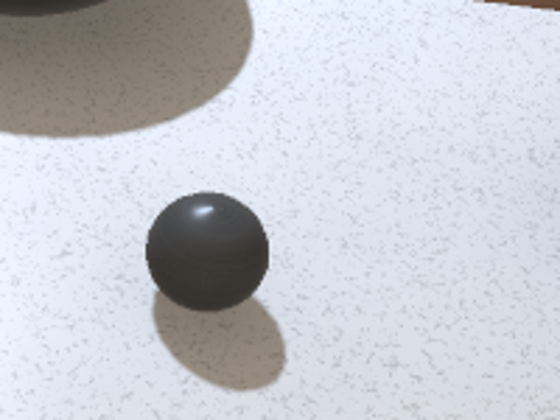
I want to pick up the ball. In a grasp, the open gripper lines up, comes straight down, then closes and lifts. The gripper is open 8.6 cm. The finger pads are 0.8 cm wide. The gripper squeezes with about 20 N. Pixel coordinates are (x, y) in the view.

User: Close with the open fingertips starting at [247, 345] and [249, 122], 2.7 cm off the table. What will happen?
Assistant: It slips out of the fingers as they lift.
